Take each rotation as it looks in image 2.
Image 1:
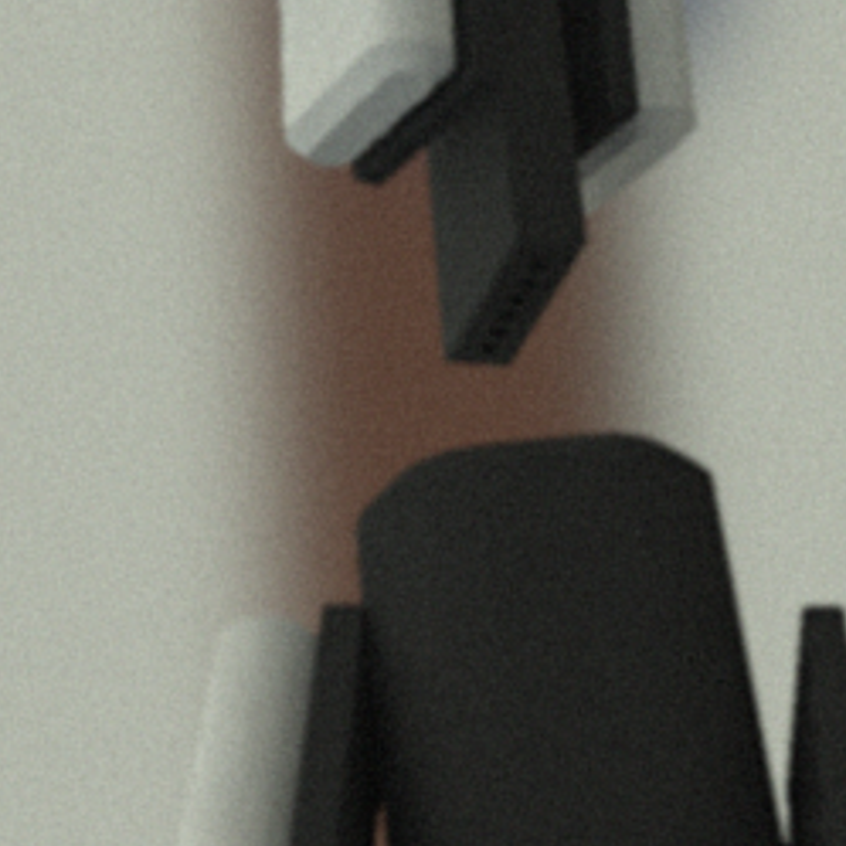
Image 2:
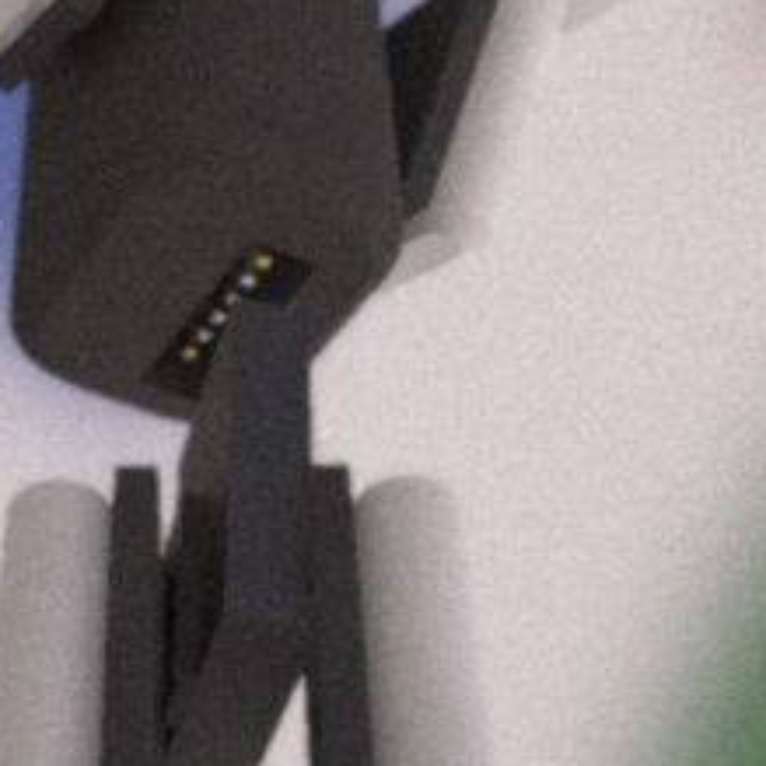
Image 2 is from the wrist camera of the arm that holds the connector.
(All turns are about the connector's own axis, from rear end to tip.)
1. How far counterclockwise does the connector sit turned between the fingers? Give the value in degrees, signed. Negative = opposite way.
-14
